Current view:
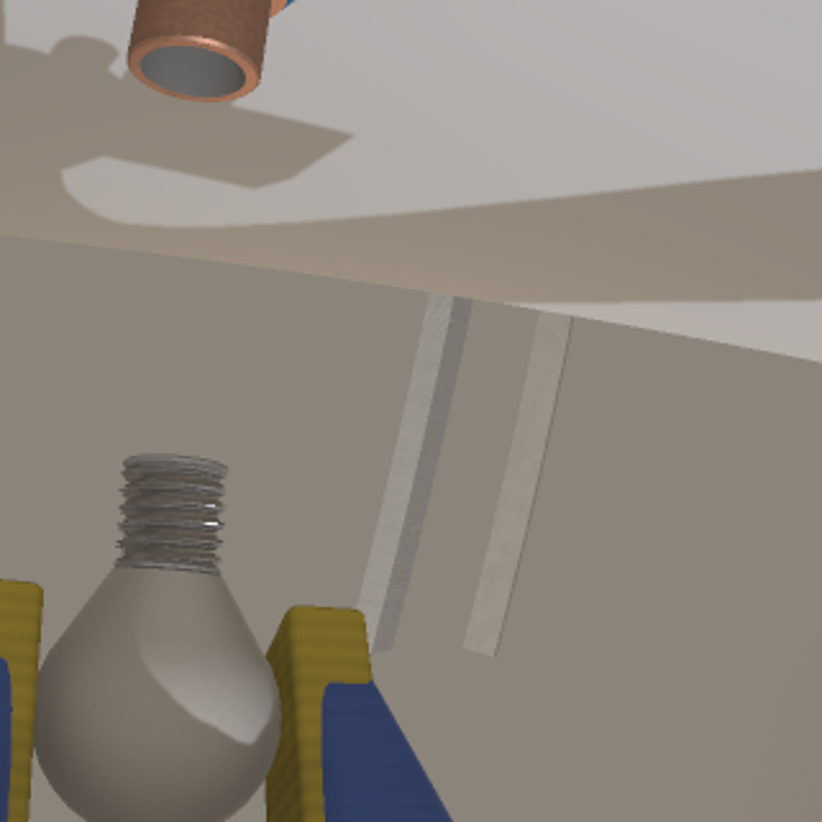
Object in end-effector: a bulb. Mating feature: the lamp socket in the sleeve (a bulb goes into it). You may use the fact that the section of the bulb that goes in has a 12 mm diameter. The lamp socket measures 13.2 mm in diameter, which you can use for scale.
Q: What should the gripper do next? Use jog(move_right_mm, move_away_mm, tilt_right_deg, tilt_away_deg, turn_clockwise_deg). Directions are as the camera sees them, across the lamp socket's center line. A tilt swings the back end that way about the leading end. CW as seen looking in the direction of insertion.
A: jog(-5.3, 2.5, -4, 2, 0)

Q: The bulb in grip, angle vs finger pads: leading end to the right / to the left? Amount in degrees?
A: 0°
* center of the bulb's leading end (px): (176, 463)
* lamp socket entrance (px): (192, 72)
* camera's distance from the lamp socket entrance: 13.5 cm
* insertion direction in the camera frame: [0.16, -0.98, 0.14]
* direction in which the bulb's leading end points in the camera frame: [0.08, -0.98, 0.18]
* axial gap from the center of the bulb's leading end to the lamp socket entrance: 48.2 mm
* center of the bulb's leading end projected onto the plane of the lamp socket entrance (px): (237, 69)
